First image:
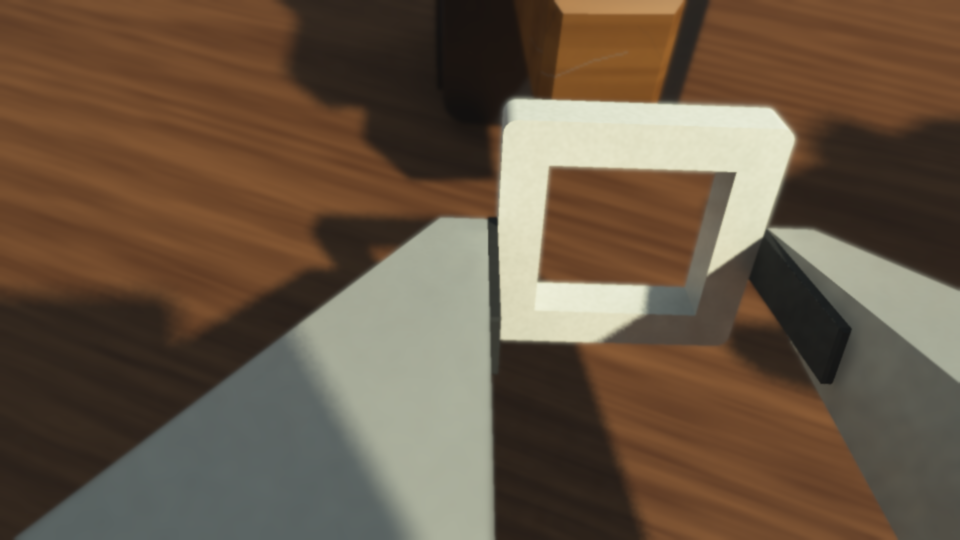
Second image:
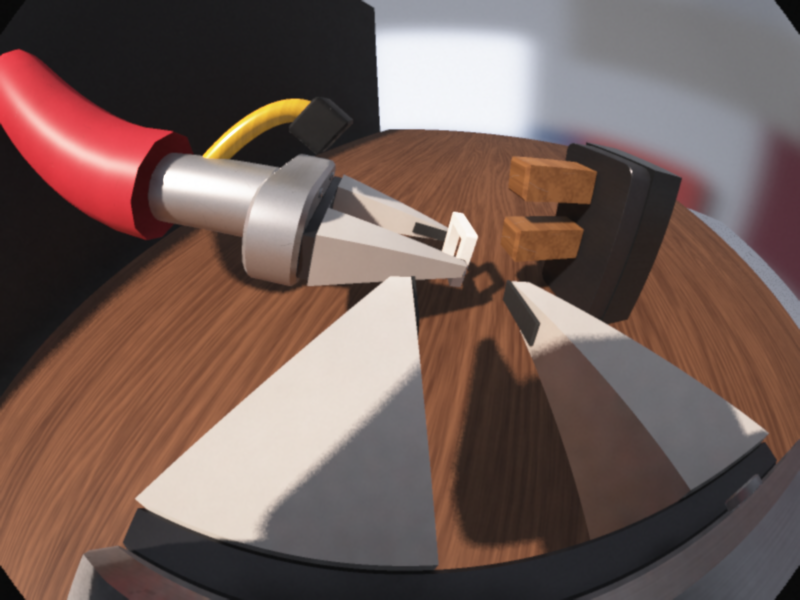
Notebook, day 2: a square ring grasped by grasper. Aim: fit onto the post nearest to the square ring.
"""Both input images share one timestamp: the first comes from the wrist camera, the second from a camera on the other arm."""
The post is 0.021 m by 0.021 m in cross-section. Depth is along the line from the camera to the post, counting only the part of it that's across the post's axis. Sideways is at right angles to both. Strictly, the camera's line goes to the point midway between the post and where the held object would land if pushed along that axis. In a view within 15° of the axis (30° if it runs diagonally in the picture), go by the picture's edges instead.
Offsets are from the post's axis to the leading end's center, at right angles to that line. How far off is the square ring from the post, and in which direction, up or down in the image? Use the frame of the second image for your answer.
4.4 mm down

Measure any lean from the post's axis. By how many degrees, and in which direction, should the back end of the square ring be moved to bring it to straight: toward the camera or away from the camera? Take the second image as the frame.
2°, away from the camera

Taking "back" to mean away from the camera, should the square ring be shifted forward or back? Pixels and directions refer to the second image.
forward

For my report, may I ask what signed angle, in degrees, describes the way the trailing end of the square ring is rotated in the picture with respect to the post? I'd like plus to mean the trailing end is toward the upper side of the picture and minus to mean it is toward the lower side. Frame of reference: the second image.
+13°

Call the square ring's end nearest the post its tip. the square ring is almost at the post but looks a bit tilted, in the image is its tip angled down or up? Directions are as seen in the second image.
its tip is angled down.

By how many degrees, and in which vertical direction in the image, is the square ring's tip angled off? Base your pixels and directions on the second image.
13° down
